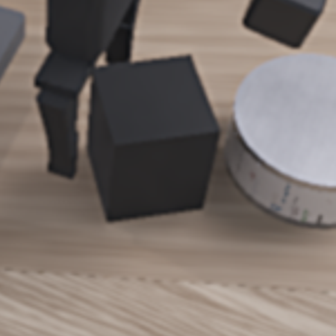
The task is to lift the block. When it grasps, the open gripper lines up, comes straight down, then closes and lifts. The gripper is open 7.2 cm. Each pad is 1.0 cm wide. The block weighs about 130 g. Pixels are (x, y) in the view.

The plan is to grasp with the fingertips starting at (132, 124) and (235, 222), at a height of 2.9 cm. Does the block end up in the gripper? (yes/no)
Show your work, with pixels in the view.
Way in: a finger hits the block at (120, 79).
Answer: no
